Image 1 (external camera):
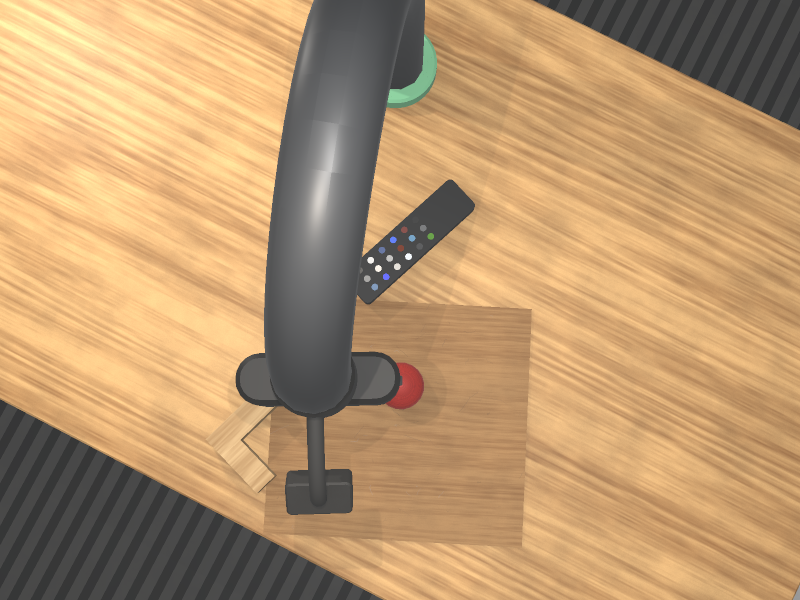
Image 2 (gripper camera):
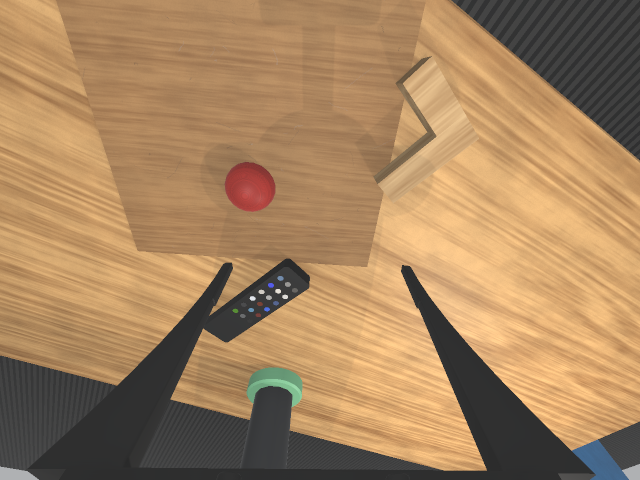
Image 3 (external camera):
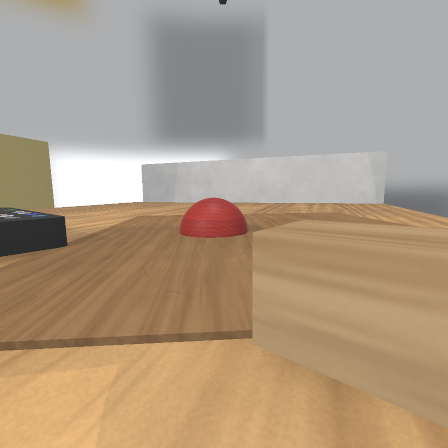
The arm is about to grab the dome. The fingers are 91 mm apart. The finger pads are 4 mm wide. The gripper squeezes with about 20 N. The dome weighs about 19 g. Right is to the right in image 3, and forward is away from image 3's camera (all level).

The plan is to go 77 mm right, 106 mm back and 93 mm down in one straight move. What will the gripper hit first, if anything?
Nothing
